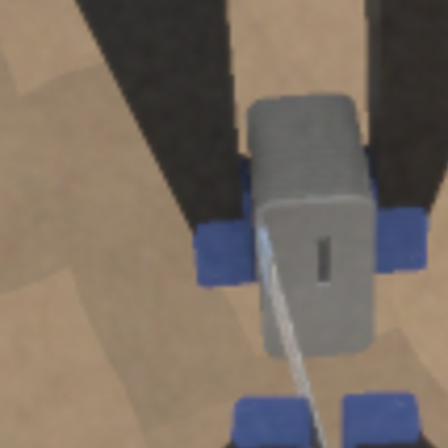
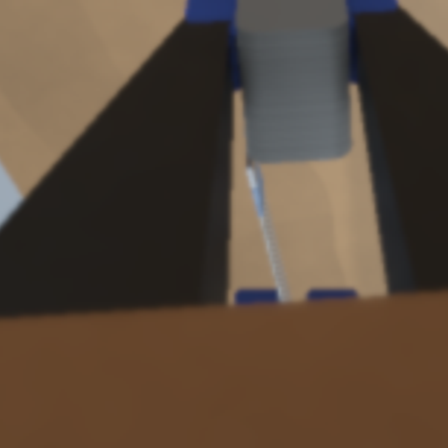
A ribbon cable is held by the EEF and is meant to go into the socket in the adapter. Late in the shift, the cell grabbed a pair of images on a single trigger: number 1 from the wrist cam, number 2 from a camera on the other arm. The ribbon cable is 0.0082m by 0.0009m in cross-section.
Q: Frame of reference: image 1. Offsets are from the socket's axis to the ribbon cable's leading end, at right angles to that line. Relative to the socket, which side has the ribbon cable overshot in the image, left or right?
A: Left
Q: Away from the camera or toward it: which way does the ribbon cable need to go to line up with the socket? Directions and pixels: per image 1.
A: away
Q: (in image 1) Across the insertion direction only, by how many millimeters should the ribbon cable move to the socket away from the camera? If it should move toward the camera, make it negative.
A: +8.1 mm
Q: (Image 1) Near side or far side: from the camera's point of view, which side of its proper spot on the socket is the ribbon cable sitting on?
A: Near side
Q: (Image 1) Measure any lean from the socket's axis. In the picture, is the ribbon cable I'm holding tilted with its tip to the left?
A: Yes
